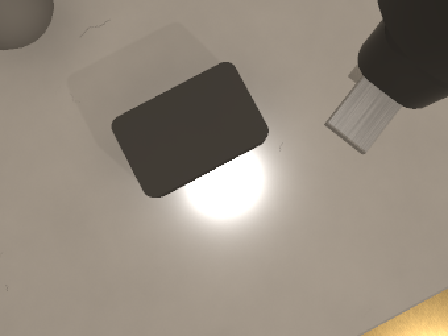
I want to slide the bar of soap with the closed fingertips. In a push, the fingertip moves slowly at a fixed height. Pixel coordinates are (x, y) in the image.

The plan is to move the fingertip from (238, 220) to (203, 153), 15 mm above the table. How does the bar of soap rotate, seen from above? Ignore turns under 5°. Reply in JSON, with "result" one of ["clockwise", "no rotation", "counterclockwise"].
{"result": "no rotation"}

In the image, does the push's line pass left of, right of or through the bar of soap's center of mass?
Through it
